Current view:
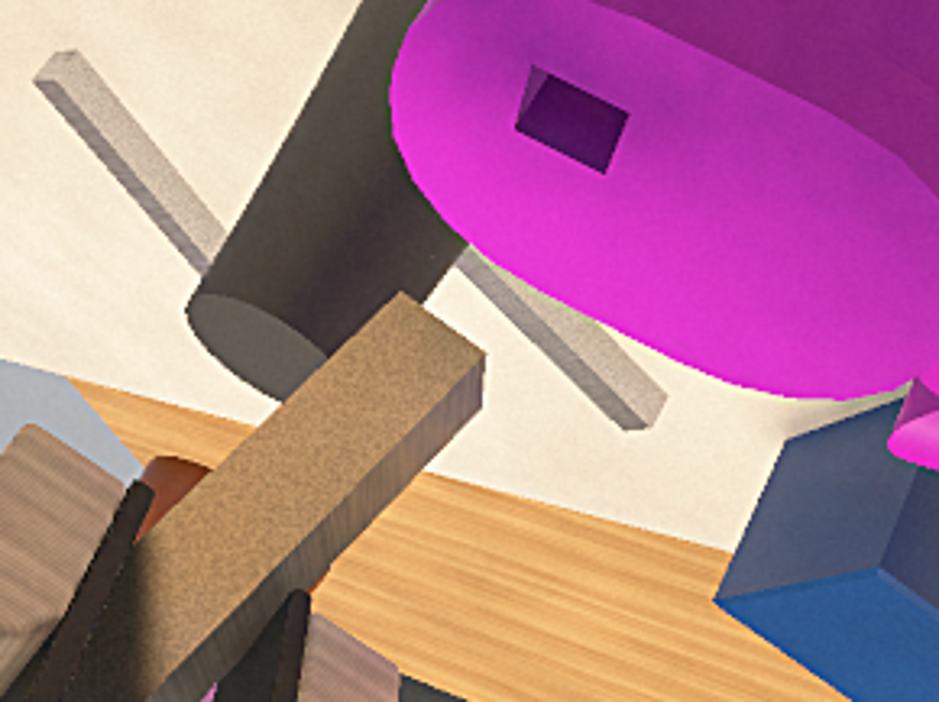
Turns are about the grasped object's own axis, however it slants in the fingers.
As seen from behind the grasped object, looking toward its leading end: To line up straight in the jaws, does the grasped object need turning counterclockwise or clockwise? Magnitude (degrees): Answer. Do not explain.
Clockwise, 28 deg

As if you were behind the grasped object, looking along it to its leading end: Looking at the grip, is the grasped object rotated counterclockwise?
Yes

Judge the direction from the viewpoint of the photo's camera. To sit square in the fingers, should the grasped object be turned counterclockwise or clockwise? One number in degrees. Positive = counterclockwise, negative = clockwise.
-28

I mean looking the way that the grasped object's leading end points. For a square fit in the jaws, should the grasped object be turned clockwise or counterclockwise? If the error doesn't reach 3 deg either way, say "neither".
Clockwise

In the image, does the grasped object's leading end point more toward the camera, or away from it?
Away
